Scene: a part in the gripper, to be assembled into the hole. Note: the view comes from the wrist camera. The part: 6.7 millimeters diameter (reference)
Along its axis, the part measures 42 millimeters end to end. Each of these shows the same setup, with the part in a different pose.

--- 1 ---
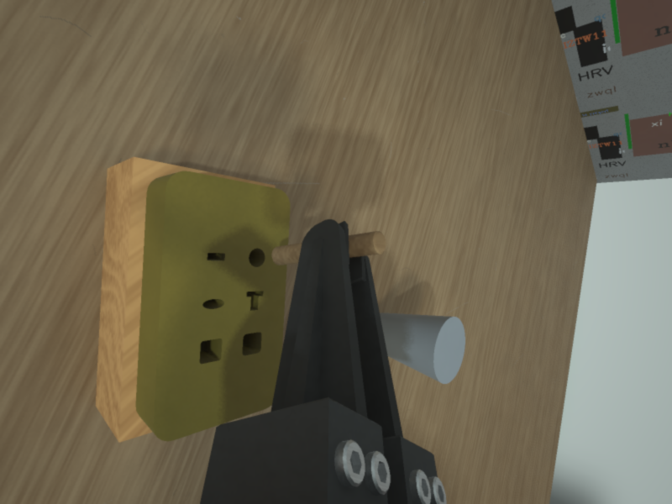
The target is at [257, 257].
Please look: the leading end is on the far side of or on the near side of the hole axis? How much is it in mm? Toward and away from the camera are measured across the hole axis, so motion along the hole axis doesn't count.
Far side, 0.8 mm
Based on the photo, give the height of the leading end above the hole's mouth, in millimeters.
11.8 mm

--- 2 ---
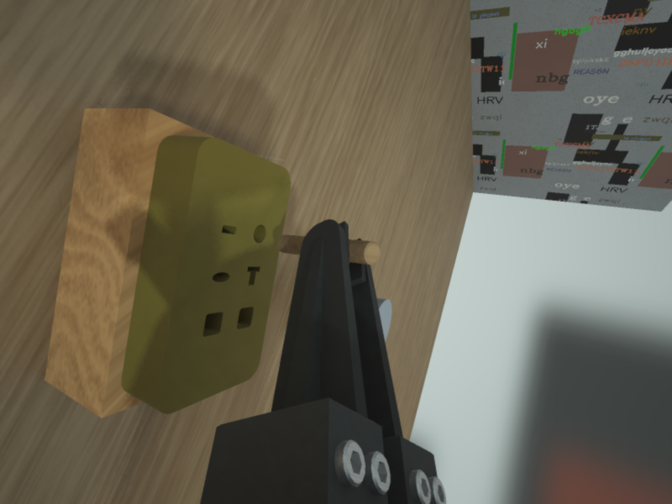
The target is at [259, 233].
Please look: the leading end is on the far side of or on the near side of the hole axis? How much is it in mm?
Far side, 0.3 mm
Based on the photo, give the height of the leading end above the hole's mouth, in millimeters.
11.4 mm

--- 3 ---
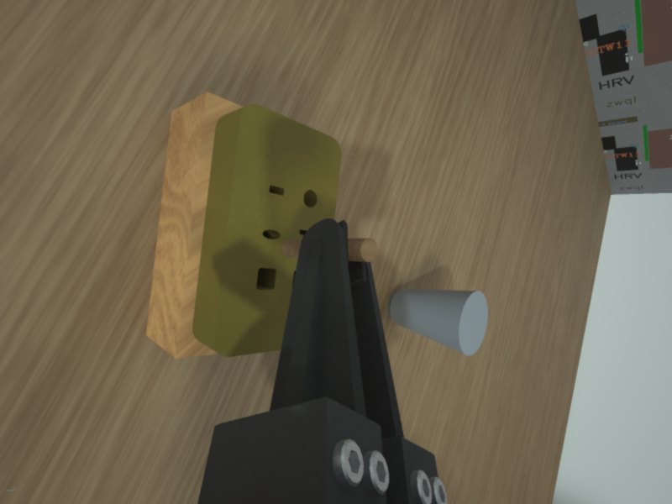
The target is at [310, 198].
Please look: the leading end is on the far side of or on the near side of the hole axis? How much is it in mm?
Near side, 12.9 mm
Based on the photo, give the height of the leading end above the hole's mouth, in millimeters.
3.8 mm
